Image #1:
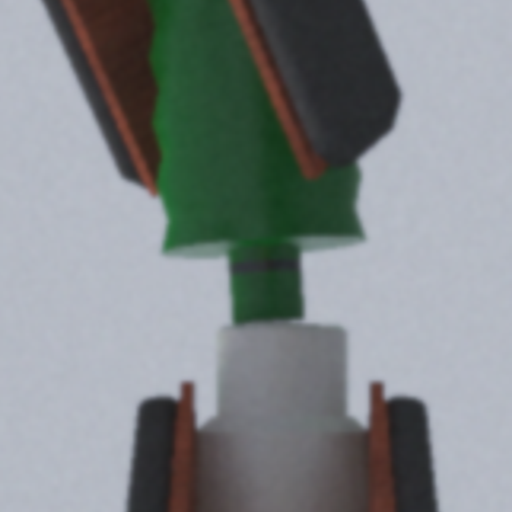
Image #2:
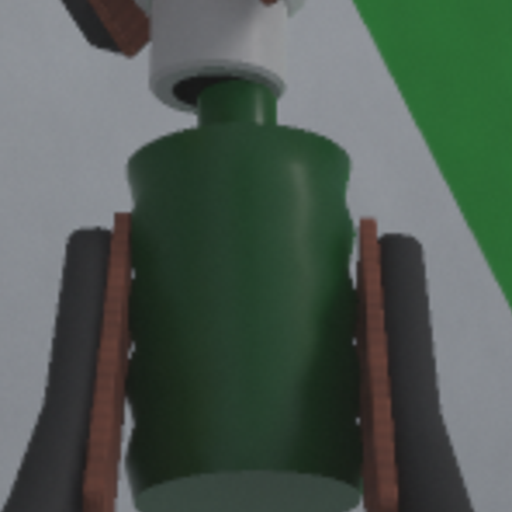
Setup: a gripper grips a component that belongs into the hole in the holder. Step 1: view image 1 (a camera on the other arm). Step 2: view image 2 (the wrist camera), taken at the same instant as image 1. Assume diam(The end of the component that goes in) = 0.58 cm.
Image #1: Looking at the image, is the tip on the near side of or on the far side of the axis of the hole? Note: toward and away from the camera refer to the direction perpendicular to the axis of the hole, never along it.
Far side
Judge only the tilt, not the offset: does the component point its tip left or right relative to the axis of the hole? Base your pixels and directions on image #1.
Right
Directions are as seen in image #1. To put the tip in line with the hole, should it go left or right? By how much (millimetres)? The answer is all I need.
Right, 1 mm
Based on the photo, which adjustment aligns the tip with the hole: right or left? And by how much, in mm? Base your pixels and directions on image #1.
Right, 1 mm
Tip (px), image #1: [268, 322]
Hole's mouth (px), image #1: [282, 326]
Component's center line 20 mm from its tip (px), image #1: [252, 67]
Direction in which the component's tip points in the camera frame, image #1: [0.07, 0.98, -0.19]
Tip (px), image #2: [236, 97]
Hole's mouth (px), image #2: [216, 92]
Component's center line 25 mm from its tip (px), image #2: [245, 440]
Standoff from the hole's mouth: 0 mm
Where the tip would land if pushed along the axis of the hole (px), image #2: [236, 92]
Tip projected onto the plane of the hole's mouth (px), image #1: [268, 327]
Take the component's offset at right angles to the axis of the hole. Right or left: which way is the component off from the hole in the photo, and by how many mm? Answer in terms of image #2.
Right, 1 mm
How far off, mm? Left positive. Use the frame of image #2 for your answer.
-1 mm
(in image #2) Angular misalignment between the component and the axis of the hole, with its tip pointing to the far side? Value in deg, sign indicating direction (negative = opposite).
+2.9
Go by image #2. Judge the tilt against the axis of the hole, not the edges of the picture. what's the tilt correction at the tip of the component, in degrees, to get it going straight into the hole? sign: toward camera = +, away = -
+2.9°
